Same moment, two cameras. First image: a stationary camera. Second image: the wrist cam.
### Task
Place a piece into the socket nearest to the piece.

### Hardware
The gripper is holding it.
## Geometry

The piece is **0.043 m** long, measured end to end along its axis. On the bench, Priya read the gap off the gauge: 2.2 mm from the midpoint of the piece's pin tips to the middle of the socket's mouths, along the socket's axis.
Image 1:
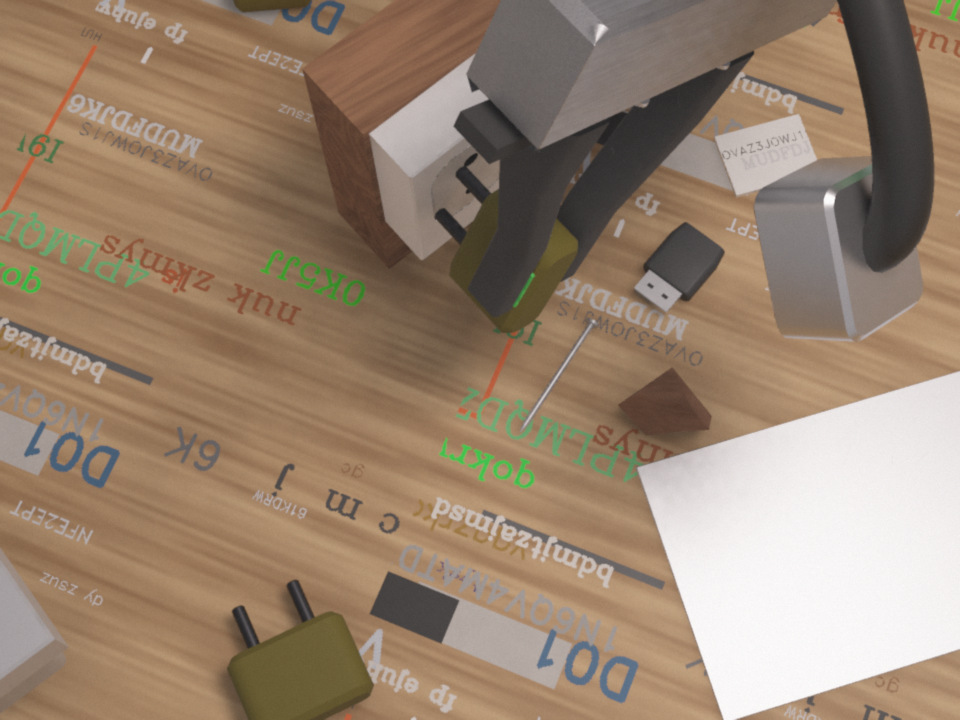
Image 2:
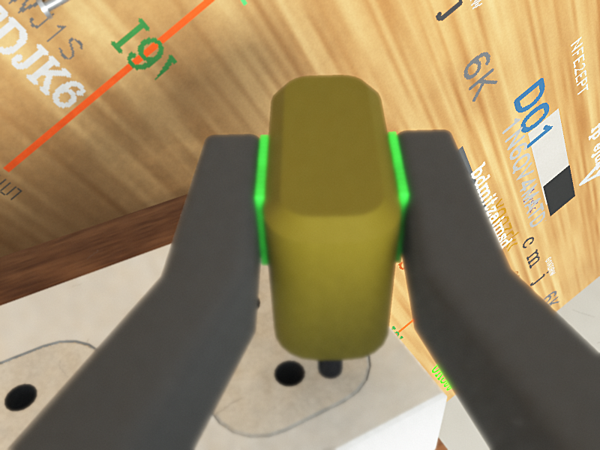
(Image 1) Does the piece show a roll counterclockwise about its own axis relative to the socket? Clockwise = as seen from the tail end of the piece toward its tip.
no
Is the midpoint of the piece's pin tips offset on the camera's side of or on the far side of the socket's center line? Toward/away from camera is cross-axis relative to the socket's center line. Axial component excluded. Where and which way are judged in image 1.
camera's side
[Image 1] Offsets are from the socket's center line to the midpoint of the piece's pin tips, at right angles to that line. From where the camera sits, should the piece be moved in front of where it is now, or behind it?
behind
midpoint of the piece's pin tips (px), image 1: [449, 191]
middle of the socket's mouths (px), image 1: [471, 173]
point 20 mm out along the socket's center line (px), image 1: [514, 219]
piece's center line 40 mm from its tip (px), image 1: [536, 285]
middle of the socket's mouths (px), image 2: [266, 336]
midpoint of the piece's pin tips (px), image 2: [328, 327]
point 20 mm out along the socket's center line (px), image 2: [259, 263]
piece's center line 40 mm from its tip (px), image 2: [328, 154]
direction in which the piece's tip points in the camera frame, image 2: [0.03, 0.74, 0.67]
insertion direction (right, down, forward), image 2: [0.03, 0.74, 0.67]
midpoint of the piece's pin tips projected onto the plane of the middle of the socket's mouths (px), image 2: [328, 335]
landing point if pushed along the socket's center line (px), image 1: [444, 186]
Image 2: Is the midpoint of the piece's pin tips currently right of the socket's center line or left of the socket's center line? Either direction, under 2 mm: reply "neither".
right
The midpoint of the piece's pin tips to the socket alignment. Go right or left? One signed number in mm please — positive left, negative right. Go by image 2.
11.8
